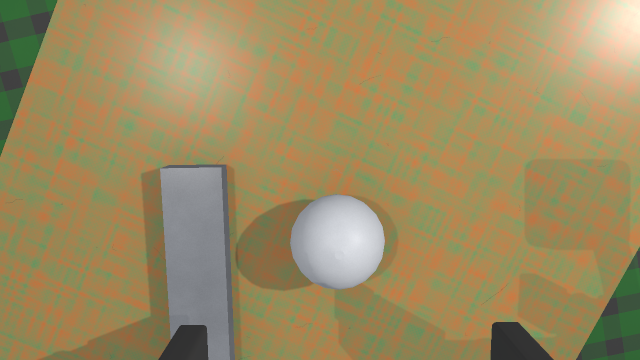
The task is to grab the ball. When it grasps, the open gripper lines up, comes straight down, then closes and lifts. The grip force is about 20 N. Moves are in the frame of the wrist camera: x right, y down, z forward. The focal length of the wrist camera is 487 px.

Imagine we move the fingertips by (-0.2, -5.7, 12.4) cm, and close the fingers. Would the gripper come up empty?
Yes

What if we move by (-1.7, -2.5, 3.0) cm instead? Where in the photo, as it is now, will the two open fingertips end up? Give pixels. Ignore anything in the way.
(184, 270) and (422, 268)

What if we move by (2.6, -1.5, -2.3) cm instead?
(279, 340) and (605, 336)

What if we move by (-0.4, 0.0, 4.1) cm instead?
(221, 325) and (447, 323)

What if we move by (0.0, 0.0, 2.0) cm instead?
(220, 340) and (471, 338)
